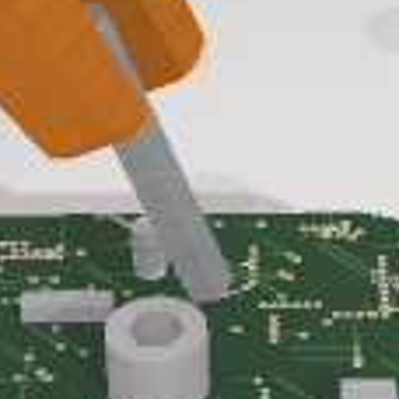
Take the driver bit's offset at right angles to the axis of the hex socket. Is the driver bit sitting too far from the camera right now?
Yes
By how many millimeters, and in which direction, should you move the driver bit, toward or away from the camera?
5.8 mm toward the camera
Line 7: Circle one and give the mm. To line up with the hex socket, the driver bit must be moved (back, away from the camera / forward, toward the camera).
Forward, toward the camera, 5.8 mm
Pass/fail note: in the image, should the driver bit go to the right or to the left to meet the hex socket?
To the left
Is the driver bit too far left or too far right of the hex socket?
right
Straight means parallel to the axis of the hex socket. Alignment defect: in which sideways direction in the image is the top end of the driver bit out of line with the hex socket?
Left
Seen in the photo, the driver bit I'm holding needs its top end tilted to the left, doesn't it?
No
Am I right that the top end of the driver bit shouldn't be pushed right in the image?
No
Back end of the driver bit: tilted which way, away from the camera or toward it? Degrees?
Toward the camera, 9.6°
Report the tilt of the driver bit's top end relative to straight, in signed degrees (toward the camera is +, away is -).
+9.6°
